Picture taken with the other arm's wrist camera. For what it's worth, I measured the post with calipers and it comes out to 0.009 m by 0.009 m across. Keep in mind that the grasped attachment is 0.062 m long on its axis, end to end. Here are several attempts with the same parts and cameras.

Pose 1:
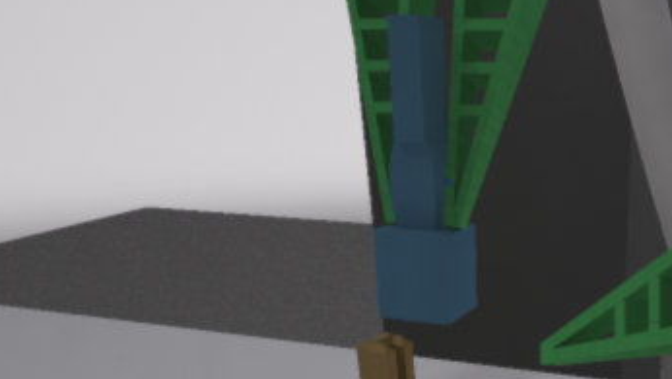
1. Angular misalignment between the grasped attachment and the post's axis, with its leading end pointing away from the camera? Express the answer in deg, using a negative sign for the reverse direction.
-3
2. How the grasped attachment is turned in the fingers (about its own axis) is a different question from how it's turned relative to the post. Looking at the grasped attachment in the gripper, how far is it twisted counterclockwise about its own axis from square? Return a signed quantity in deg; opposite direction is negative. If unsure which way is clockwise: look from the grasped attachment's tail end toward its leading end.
0
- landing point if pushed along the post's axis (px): [429, 324]

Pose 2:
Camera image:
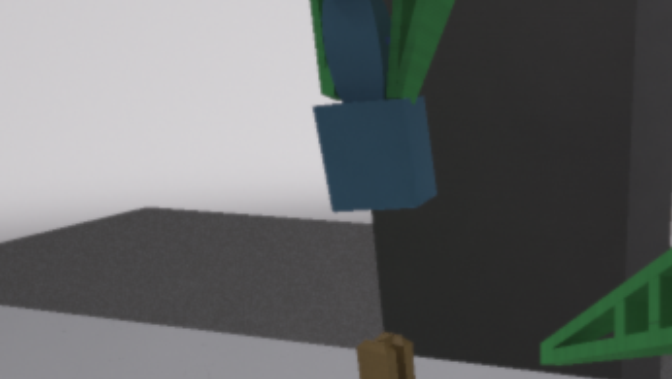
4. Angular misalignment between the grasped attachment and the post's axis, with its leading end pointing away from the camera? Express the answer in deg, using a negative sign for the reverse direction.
-3
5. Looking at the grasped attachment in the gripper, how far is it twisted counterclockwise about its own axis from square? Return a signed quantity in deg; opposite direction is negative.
+25
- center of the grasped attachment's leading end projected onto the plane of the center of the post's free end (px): [399, 340]

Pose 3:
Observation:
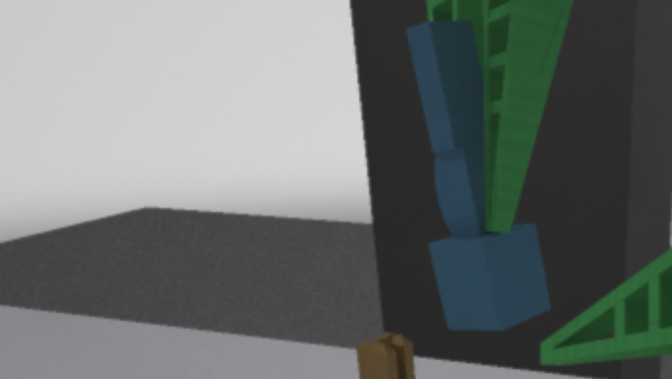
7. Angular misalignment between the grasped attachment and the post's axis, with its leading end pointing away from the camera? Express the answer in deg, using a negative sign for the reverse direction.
-7
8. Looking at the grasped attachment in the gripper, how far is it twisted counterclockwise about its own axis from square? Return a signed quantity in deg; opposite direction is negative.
+19
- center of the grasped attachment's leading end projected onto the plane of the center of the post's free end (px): [499, 330]

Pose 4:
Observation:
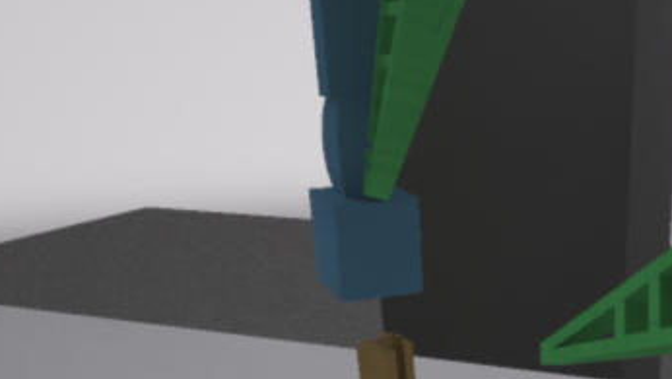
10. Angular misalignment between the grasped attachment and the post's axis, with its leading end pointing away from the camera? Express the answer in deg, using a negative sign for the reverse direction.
+2
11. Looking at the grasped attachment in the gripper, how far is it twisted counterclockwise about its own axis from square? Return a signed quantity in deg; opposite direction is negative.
0
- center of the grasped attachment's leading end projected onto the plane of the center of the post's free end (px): [376, 340]

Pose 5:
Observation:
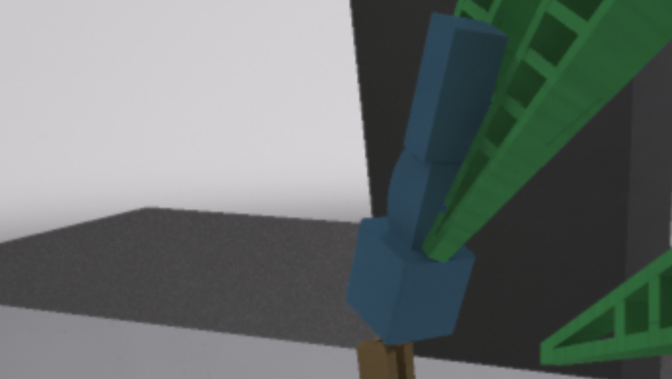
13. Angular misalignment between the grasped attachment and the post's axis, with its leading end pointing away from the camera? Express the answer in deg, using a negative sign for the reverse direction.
+15
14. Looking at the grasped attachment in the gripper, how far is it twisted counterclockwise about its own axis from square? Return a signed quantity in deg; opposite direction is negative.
+11
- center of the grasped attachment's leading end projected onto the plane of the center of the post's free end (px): [401, 341]

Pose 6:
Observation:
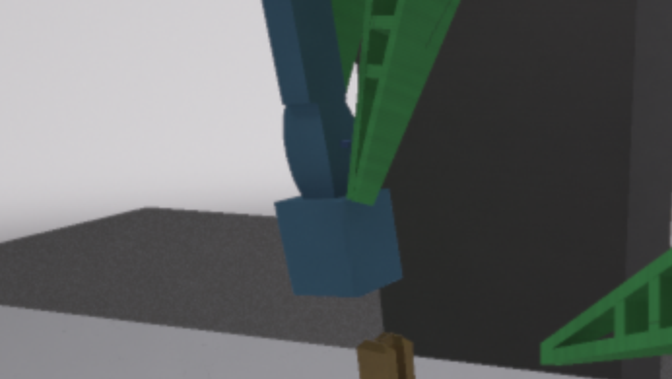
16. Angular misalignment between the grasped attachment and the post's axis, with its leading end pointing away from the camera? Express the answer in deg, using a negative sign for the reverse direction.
-3
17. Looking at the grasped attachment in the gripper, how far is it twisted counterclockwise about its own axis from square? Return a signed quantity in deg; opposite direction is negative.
+23
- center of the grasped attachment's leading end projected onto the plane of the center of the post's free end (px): [355, 334]

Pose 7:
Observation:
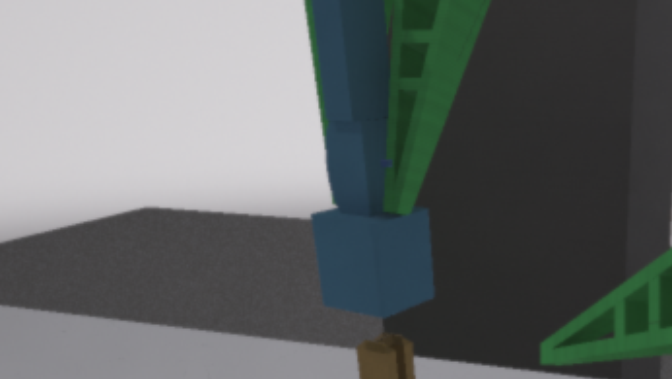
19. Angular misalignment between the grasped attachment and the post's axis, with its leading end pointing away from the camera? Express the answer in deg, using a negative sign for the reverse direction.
0
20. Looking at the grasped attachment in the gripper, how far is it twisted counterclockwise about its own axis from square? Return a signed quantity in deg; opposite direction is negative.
0
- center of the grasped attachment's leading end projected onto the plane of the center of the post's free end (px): [383, 337]

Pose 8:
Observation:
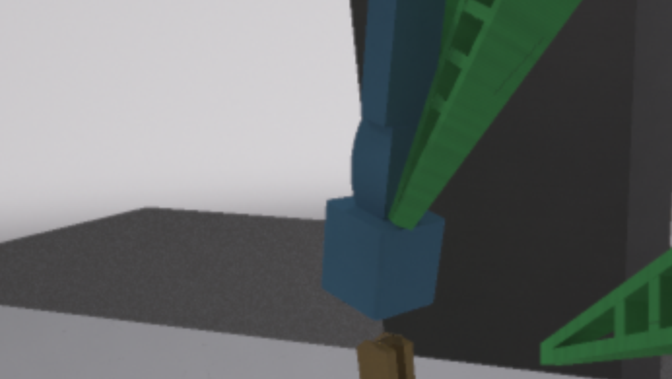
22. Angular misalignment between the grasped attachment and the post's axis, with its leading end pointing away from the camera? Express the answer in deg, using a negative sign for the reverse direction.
+10
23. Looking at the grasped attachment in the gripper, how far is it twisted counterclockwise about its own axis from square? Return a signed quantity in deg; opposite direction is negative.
+23
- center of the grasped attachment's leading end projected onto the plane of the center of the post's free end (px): [382, 338]
